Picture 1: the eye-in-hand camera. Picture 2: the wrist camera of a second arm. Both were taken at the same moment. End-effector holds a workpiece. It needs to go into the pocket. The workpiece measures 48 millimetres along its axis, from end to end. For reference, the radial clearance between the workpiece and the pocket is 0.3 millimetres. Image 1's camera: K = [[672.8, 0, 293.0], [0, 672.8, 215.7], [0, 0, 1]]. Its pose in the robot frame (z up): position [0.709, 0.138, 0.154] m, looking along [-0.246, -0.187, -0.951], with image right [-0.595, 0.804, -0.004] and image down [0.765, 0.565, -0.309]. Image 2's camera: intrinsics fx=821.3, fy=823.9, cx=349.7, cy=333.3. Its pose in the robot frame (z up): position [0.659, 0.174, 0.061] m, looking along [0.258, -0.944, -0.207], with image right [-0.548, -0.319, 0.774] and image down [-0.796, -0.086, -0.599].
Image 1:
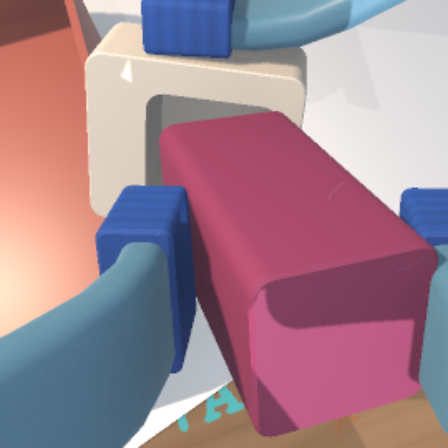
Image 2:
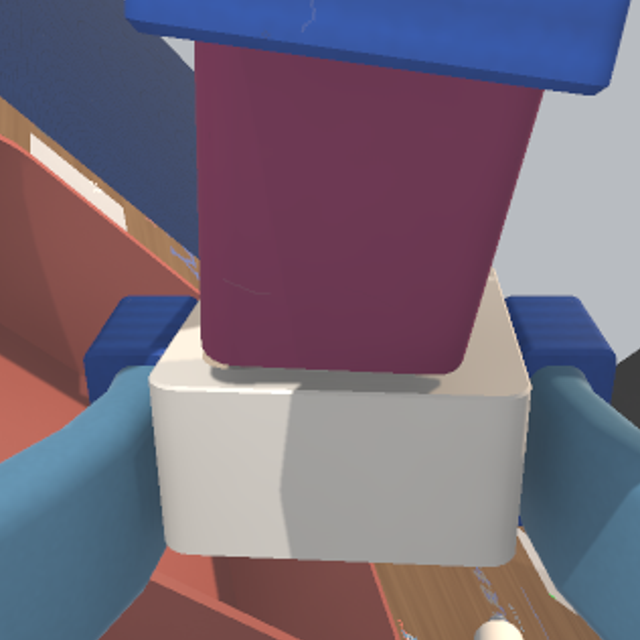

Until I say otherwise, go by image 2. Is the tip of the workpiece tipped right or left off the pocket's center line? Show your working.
Tip at (331, 284)
20 mm back along its center line: (357, 82)
If it were straight, that would be at (330, 53)
The difference has a component of 25.8 px right
At about 12.78 px/mm, that's 25.8 / 12.78 = 2.0 mm
Its tail end leans asin(2.0 / 20) = 6° that way, so its tip points left
Final answer: Left
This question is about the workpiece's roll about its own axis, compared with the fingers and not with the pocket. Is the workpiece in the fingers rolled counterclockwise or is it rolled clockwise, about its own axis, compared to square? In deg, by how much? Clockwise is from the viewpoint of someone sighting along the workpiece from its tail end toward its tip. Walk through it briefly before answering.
Across its tip, its midline runs from (214, 277) to (445, 291)
Square in the fingers, that would run from (214, 276) to (445, 292)
So it's rolled about 1° counterclockwise
Final answer: Counterclockwise, 1 degree
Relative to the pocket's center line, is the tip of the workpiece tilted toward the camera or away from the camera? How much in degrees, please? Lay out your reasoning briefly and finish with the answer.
If it were straight, the workpiece would be seen about 71° from end-on
It's seen about 49° from end-on
Its tail end leans 71 - 49 = 22° toward the camera, so its tip points away from the camera
Final answer: Away, 22 degrees
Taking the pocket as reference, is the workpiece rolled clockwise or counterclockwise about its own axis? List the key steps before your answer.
Across its tip, its midline runs from (214, 277) to (445, 291)
Matched to the pocket, that would run from (216, 268) to (446, 300)
So it's rolled about 7° counterclockwise
Final answer: Counterclockwise
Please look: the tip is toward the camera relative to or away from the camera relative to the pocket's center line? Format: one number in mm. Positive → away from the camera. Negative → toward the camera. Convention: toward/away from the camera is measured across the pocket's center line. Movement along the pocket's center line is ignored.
-3.7
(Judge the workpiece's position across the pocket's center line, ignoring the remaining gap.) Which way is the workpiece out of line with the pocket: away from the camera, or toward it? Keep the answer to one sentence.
It is out of line toward the camera.
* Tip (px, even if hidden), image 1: (227, 178)
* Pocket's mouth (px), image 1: (209, 160)
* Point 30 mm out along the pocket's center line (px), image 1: (182, 261)
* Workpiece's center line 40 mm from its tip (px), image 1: (318, 305)
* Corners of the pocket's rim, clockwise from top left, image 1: (145, 91), (281, 109), (267, 221), (144, 206)
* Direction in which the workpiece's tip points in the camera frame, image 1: [-0.36, -0.43, 0.83]
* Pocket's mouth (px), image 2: (337, 322)
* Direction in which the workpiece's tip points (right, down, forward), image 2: [-0.11, 0.71, 0.70]
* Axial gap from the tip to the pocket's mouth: 5.2 mm
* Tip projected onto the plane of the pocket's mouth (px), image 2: (332, 336)
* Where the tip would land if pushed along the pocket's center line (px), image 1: (230, 164)
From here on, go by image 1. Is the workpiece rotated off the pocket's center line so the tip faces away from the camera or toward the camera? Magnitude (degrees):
Away, 11 degrees
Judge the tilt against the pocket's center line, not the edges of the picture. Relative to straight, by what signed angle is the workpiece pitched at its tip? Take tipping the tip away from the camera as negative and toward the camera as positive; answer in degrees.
-11°
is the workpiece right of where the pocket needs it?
yes
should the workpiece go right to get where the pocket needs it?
no
